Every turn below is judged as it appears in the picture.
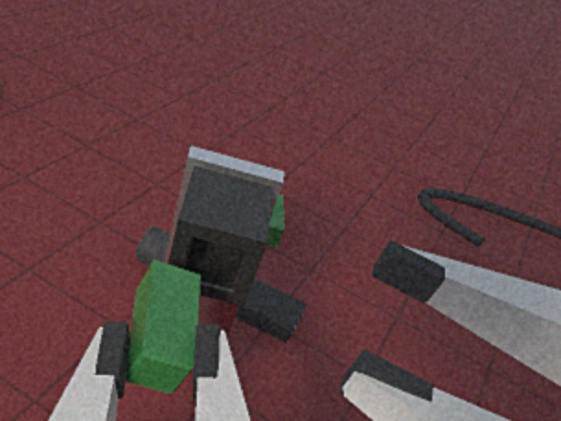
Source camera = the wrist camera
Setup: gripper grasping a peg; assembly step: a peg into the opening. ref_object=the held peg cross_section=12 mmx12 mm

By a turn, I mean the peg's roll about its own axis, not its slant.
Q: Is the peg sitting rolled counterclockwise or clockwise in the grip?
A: clockwise
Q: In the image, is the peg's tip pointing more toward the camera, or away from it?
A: away
